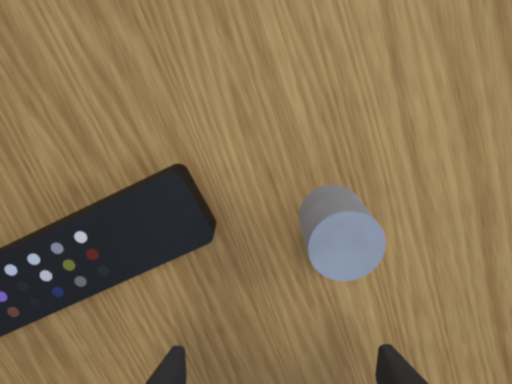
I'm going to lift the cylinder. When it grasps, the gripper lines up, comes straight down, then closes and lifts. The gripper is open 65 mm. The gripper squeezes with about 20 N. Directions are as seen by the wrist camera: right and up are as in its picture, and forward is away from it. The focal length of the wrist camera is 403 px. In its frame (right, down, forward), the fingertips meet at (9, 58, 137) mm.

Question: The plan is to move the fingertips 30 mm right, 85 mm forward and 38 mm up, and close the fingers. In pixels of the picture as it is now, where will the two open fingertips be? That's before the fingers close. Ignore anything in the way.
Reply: (267, 228) and (385, 227)

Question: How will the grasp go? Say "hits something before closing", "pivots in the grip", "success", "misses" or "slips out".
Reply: success

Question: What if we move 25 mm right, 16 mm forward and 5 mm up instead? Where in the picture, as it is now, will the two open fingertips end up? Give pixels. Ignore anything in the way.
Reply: (258, 331) and (429, 329)

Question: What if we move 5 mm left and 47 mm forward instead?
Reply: (192, 319) and (334, 318)

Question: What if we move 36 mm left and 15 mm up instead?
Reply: (80, 319) and (272, 317)
